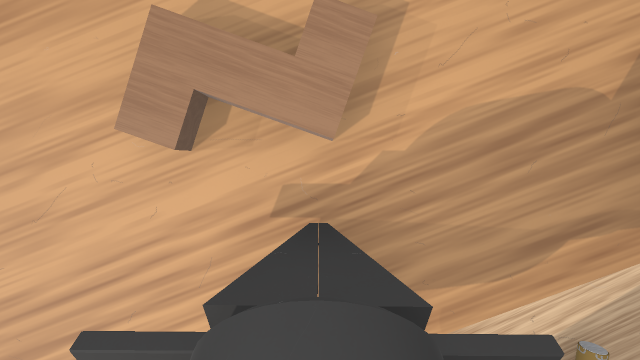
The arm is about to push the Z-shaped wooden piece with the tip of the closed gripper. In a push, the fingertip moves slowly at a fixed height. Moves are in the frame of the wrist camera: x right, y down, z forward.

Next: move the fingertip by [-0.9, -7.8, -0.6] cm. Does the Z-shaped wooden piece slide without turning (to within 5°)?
No.
